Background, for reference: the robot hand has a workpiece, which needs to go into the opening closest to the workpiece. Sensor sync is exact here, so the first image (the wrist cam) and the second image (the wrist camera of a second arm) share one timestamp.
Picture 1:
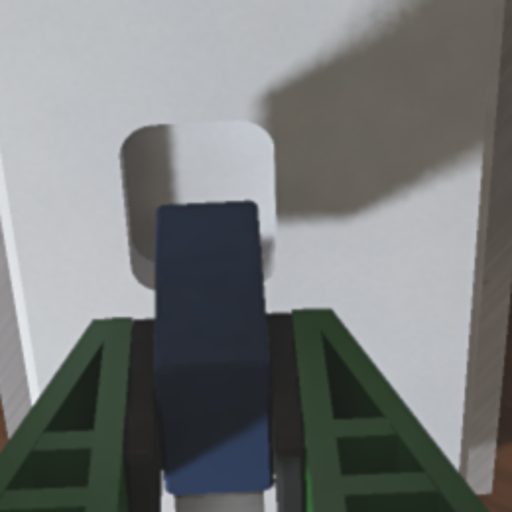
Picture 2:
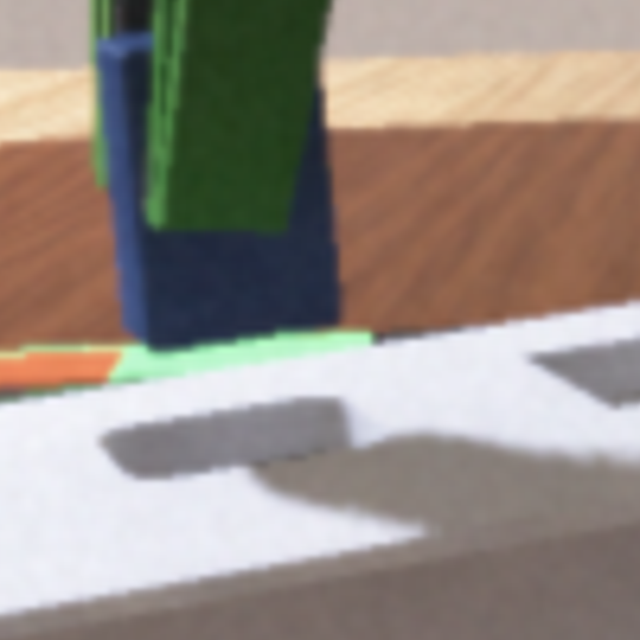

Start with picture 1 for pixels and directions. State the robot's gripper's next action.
It's lined up and straight, so guide it straight in.
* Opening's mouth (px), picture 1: [200, 210]
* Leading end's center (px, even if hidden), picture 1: [210, 264]
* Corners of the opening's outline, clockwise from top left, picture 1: [116, 126], [273, 118], [278, 287], [133, 294]
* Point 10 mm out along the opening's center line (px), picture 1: [201, 271]
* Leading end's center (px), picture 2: [232, 329]
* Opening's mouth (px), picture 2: [239, 435]
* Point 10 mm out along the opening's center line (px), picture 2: [228, 313]
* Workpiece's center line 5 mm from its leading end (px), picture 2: [226, 267]
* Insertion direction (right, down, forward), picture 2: [0.09, 0.98, 0.16]
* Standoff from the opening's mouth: 9.0 mm
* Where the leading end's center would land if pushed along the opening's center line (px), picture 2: [242, 438]
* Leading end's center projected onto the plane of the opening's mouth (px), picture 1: [208, 210]
